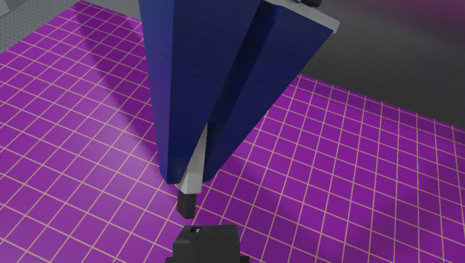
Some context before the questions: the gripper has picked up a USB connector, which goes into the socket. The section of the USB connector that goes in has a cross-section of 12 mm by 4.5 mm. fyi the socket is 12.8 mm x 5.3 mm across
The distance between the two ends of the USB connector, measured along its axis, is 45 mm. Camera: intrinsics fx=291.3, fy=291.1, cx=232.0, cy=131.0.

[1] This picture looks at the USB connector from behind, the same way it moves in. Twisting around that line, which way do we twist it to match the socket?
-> Clockwise.
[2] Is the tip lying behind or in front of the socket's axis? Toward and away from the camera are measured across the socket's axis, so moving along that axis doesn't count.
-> in front
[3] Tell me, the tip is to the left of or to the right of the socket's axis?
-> left
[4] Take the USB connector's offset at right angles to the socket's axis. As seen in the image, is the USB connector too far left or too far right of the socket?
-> Too far left
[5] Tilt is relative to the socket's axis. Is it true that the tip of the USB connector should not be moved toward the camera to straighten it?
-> No
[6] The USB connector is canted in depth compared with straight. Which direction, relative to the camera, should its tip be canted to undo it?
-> Toward the camera
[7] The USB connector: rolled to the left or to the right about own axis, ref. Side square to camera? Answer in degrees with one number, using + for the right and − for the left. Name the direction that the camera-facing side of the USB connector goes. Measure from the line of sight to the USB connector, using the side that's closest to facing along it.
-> 23
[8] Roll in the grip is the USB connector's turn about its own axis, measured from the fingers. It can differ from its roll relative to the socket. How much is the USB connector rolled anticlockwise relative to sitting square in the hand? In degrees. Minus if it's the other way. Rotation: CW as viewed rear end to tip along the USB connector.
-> -7
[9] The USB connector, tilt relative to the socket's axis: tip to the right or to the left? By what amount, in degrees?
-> left, 5 degrees
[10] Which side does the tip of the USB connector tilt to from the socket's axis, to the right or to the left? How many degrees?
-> left, 5 degrees
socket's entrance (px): [195, 229]
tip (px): [185, 214]
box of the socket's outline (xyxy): [189, 226, 201, 232]
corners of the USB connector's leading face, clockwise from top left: [176, 210], [184, 209], [194, 218], [185, 219]
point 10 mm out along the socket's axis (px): [195, 209]
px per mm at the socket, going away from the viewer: 0.4
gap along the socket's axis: 10.1 mm
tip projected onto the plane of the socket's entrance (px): [184, 236]
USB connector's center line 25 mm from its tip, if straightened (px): [185, 161]
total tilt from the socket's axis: 12 degrees
